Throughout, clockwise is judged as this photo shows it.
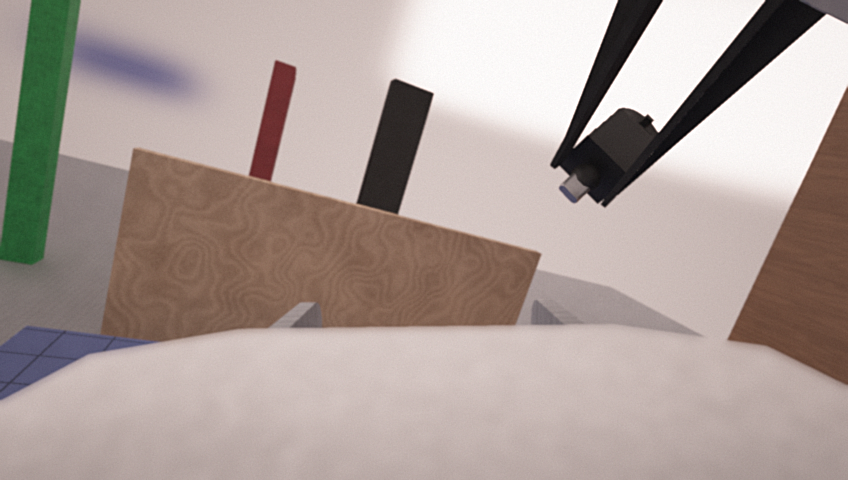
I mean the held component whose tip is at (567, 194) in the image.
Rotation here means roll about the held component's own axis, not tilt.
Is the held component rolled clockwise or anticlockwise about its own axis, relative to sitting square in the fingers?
clockwise
